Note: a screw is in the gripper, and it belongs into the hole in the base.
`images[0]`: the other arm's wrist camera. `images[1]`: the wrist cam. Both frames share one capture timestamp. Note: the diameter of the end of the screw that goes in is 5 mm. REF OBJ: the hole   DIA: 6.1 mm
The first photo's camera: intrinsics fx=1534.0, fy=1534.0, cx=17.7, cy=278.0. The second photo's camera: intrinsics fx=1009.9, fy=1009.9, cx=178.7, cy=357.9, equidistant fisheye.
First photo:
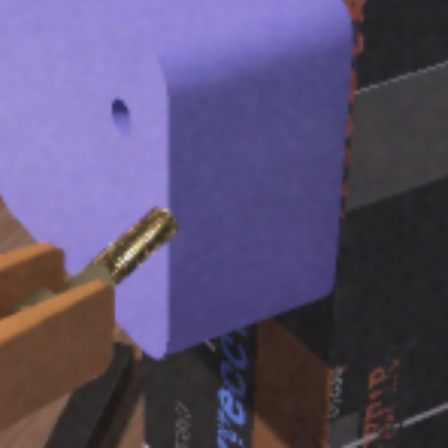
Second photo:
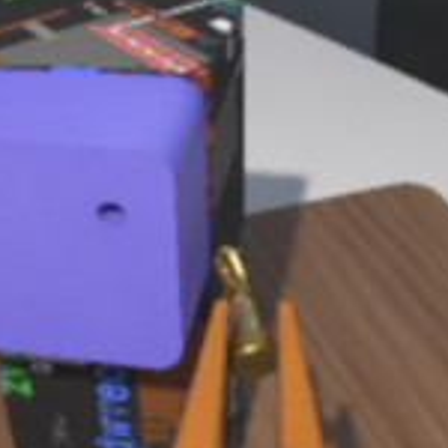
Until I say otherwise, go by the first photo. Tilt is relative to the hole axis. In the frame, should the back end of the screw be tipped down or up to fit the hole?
up
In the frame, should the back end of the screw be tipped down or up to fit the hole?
up
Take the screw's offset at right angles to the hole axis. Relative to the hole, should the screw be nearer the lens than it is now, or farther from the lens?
Farther
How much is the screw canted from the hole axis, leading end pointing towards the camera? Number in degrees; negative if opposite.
-12
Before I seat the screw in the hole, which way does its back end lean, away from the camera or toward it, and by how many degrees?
Toward the camera, by 12 degrees.
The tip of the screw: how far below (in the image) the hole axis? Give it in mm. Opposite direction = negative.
16.4
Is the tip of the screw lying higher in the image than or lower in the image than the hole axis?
Lower
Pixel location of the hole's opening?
(121, 117)
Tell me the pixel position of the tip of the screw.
(165, 220)
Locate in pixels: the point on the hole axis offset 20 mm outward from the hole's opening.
(5, 153)
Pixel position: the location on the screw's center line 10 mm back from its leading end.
(120, 259)
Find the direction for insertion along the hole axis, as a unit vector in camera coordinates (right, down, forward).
[0.89, -0.30, 0.34]
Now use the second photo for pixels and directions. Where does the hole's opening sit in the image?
(111, 214)
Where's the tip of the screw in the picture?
(227, 256)
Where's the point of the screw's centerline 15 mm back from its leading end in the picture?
(241, 310)
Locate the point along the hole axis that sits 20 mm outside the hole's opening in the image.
(84, 272)
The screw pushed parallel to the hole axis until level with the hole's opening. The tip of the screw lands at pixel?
(234, 233)
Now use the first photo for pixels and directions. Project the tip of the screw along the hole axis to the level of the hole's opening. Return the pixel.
(211, 204)
